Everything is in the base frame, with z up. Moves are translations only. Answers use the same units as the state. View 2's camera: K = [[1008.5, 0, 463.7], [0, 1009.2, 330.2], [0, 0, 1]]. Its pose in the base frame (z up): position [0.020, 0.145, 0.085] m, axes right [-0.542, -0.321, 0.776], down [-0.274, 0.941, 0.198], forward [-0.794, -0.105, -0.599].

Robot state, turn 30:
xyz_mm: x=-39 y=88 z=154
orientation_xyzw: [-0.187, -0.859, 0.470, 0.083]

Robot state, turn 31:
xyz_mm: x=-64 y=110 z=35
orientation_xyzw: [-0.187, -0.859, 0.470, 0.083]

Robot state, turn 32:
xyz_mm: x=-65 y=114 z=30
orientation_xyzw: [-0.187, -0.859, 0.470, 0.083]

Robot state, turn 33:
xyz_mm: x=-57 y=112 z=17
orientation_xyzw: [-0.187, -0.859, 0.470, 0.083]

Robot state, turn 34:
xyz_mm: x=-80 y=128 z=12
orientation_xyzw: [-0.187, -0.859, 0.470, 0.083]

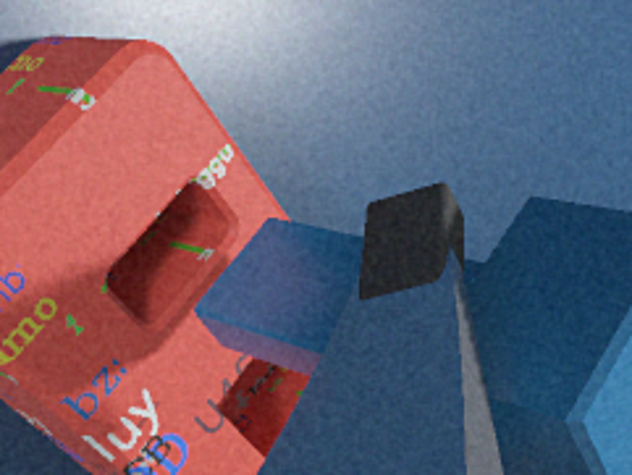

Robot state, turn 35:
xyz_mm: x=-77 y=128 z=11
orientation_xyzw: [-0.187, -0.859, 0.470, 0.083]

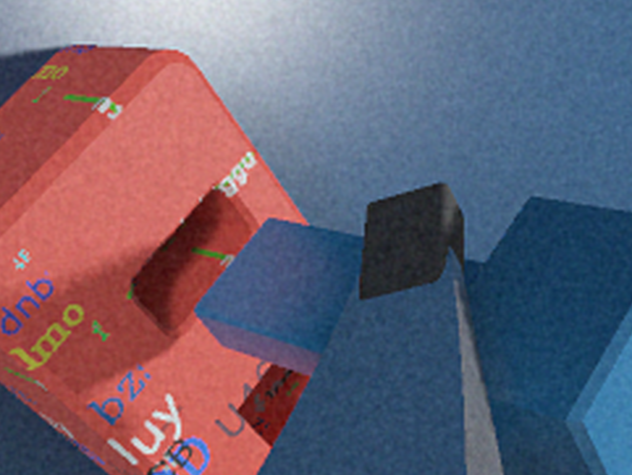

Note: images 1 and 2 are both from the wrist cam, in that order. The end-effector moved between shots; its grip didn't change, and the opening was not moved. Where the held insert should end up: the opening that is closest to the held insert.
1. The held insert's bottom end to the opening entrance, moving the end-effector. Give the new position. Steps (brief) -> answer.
Now at x=-77 y=128 z=11
Move by x=4 y=-1 z=-6
x: -77 + 4 = -73
y: 128 - 1 = 127
z: 11 - 6 = 5
Answer: x=-73 y=127 z=5
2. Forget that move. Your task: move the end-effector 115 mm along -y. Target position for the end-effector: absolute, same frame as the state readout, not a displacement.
x=-77 y=13 z=11
